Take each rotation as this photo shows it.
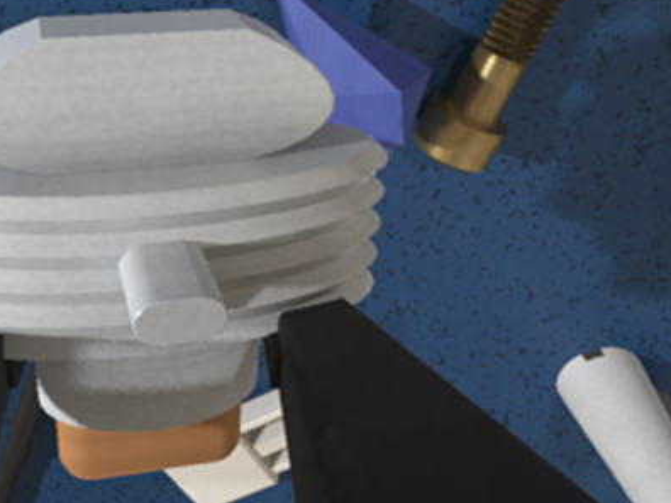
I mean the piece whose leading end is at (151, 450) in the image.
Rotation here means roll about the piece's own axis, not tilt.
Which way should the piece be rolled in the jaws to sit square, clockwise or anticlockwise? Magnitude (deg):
clockwise, 11°
